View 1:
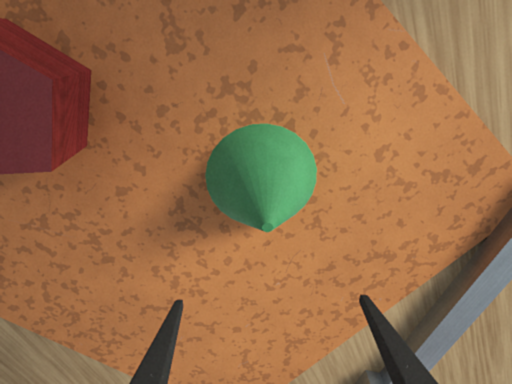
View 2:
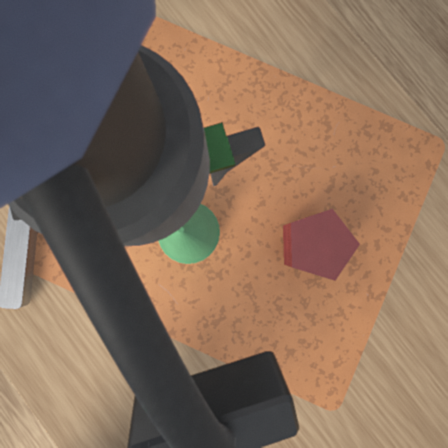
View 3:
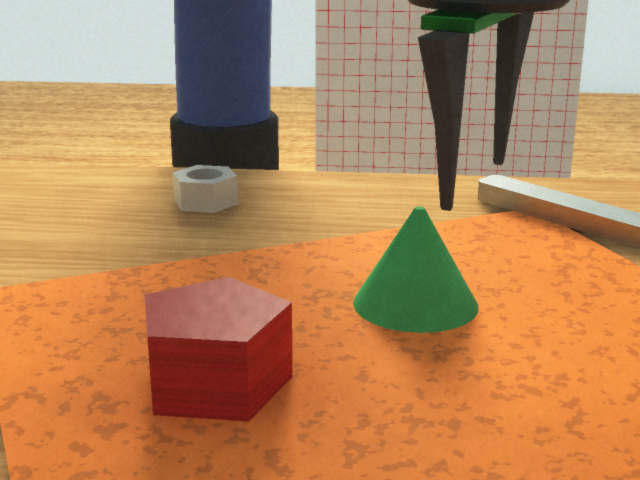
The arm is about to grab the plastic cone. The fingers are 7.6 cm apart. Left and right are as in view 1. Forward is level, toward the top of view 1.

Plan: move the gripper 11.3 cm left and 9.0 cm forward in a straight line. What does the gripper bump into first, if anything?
Nothing
